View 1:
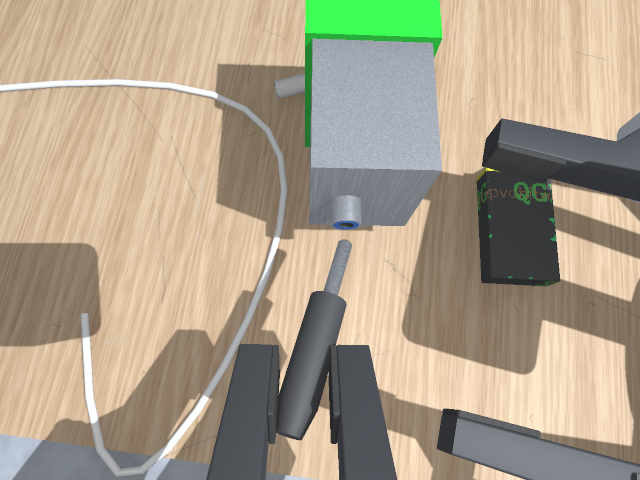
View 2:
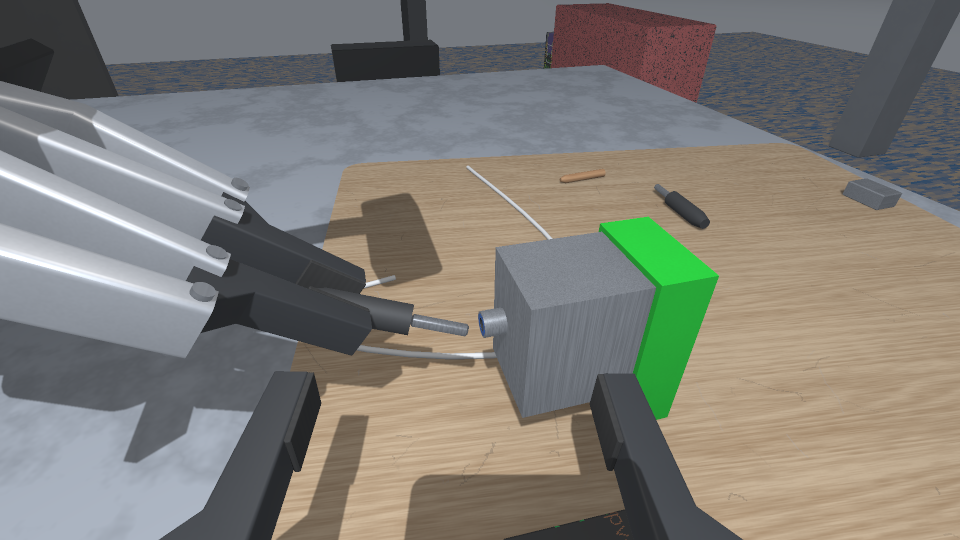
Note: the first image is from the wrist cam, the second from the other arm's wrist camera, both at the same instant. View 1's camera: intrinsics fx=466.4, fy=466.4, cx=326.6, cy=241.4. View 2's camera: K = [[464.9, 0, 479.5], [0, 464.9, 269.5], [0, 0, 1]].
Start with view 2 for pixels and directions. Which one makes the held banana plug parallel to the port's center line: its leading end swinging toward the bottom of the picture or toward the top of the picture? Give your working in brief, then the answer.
Leading end at (467, 330)
30 mm back along its center line: (372, 312)
If it were straight, that would be at (370, 348)
The difference has a component of 35.3 px toward the top of the picture
At about 3.31 px/mm, that's 35.3 / 3.31 = 10.7 mm
Its tail end leans asin(10.7 / 30) = 21° that way, so its leading end points toward the bottom of the picture
So: Up
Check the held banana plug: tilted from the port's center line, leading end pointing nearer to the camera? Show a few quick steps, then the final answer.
If it were straight, the held banana plug would be seen about 80° from end-on
It's seen about 83° from end-on
Its tail end leans 83 - 80 = 3° further from the camera, so its leading end points nearer to the camera
So: Yes
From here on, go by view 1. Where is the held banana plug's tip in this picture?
(345, 242)
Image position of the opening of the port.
(346, 225)
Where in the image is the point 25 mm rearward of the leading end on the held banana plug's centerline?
(321, 324)
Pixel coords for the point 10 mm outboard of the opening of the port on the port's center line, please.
(346, 260)
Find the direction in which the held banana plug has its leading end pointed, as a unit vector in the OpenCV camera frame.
[0.27, -0.83, 0.49]
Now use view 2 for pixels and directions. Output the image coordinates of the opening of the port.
(481, 324)
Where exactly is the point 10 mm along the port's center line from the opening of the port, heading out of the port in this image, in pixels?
(450, 330)
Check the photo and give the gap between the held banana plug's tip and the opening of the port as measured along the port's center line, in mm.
4.5
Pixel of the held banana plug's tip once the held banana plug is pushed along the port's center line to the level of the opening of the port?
(481, 328)
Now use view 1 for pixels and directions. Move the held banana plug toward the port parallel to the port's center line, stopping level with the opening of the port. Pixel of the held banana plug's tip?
(345, 226)
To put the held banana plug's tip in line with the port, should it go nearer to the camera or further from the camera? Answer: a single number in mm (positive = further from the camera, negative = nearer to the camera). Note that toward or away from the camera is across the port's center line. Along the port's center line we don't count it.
-1.4
